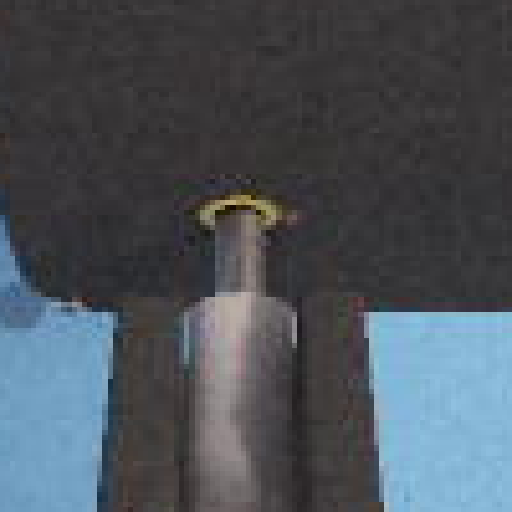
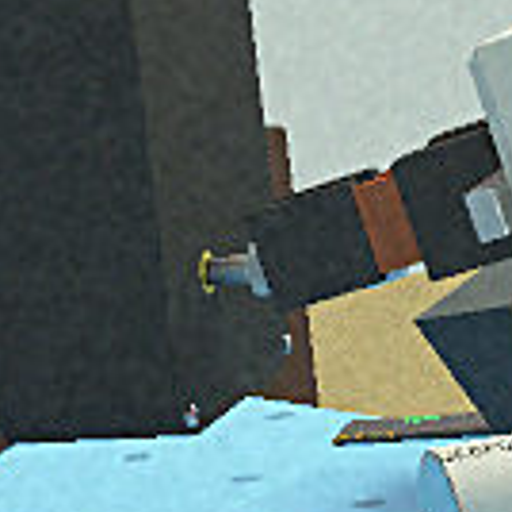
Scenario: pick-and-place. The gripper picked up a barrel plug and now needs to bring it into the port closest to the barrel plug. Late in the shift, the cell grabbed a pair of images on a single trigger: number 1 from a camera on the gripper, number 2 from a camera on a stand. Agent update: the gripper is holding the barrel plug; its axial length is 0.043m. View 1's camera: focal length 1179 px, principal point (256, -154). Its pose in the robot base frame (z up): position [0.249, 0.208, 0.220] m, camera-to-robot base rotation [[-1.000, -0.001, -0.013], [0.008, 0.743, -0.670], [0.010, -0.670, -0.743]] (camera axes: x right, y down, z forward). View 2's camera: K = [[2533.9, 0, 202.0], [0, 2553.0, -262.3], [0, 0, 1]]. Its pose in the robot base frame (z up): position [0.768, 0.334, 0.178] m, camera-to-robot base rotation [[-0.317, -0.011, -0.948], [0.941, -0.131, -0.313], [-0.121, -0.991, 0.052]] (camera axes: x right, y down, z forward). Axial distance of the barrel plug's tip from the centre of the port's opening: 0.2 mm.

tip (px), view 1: (240, 215)
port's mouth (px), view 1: (239, 215)
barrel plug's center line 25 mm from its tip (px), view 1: (240, 455)
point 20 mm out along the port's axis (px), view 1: (239, 401)
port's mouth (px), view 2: (207, 272)
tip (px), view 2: (208, 271)
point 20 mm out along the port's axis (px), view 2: (296, 266)
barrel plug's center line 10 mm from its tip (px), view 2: (252, 268)
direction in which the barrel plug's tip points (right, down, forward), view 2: [-0.94, 0.13, 0.31]
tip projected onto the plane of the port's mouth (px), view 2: (207, 271)
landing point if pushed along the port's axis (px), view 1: (240, 214)
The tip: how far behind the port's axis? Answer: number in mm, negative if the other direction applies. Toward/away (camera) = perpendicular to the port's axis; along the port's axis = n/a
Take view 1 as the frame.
0
